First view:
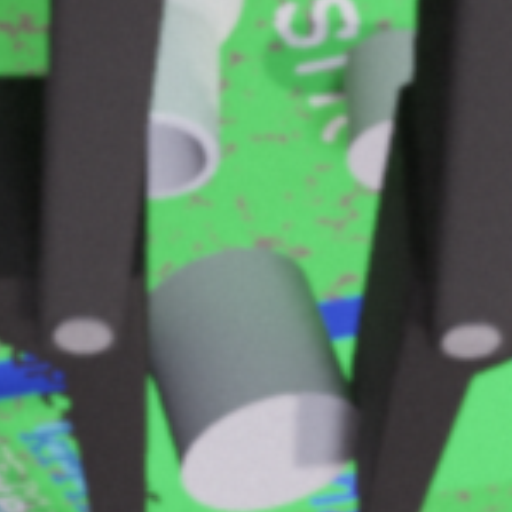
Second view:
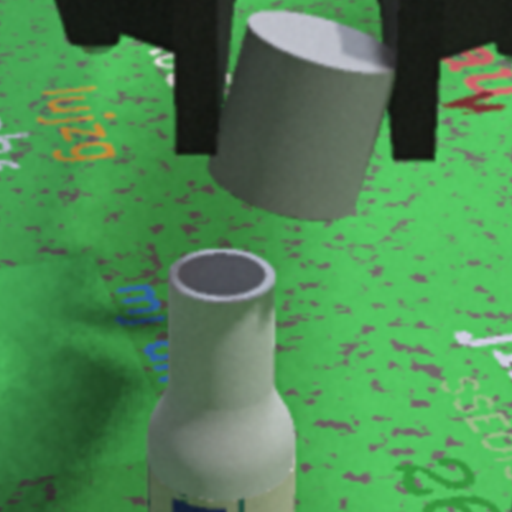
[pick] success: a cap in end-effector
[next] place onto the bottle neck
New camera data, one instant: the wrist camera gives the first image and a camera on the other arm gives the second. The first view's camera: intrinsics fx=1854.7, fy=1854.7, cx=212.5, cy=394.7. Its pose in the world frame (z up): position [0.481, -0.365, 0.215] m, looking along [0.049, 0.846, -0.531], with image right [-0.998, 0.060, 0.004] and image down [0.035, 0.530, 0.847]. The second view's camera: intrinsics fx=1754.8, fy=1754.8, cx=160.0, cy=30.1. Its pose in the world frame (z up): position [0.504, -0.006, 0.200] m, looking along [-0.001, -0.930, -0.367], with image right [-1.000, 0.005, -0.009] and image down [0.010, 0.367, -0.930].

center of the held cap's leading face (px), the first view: x=223, y=307
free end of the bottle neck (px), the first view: x=154, y=158
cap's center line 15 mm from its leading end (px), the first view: x=261, y=417
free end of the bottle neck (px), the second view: x=221, y=273
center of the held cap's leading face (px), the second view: x=280, y=186
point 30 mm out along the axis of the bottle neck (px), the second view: x=222, y=62
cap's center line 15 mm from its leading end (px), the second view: x=313, y=76
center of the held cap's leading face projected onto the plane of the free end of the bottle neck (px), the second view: x=278, y=297
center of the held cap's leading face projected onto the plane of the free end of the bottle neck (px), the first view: x=222, y=190

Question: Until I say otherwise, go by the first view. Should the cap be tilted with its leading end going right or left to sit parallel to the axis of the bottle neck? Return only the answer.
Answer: right

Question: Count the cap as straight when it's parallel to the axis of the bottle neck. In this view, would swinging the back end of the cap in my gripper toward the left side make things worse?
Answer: No

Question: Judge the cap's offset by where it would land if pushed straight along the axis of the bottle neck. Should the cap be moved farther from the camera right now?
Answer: No

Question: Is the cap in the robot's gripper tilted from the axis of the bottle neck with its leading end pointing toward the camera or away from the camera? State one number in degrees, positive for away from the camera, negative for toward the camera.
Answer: 5

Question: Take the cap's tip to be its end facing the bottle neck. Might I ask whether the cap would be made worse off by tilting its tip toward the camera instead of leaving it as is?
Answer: No

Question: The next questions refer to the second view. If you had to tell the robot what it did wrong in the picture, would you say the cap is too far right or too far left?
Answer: I'd say it's too far right.

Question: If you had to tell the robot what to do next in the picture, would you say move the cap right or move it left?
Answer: I'd say move it left.

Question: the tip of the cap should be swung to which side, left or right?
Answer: right

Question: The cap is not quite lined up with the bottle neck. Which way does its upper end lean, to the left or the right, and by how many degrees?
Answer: To the right, 15°
